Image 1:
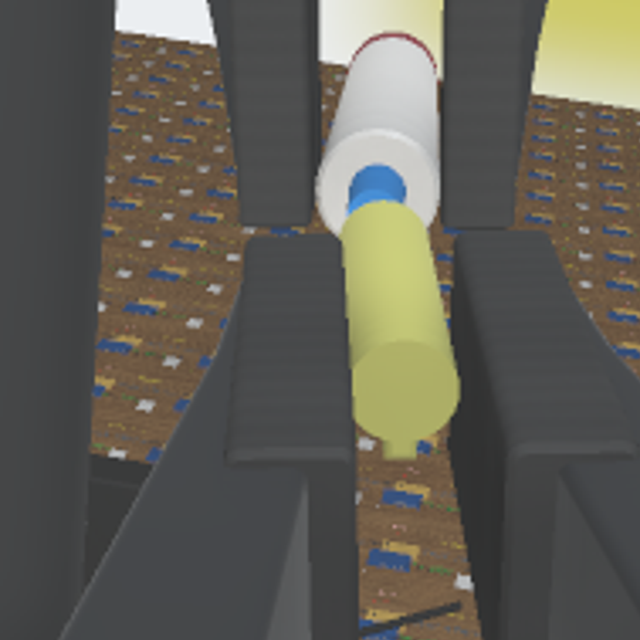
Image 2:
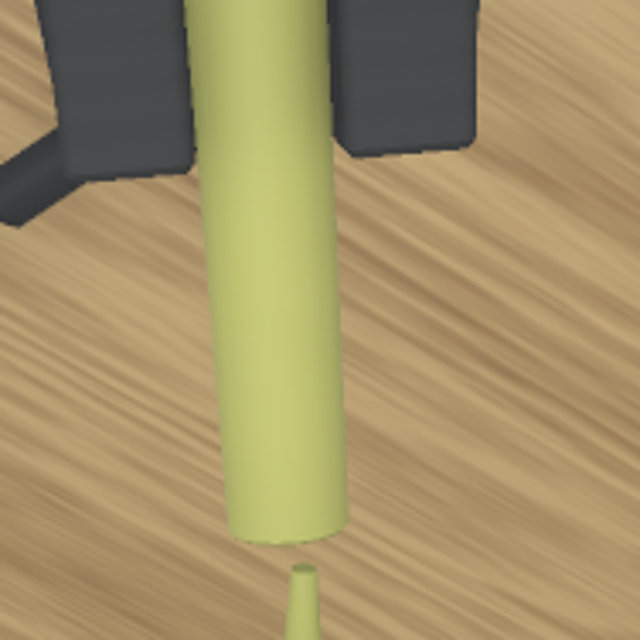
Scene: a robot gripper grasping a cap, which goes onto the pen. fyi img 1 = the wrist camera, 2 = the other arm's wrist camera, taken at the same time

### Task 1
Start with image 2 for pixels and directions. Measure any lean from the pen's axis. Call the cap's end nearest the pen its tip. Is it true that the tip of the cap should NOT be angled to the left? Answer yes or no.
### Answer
no
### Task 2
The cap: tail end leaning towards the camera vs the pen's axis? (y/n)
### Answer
No
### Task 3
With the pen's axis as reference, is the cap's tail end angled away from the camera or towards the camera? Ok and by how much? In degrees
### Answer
Away, 4.8°
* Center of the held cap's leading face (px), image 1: (383, 242)
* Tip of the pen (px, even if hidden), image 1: (371, 234)
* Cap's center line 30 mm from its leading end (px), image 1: (400, 372)
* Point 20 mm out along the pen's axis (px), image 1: (364, 293)
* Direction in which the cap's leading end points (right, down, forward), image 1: [0.00, -0.45, 0.89]
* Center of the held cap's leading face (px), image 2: (288, 527)
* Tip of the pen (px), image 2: (304, 568)
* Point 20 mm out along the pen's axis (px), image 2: (310, 283)
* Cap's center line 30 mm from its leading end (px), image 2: (258, 54)
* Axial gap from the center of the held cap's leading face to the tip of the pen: 3.2 mm
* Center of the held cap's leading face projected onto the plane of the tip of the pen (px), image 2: (288, 568)
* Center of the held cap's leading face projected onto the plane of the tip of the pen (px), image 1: (383, 234)
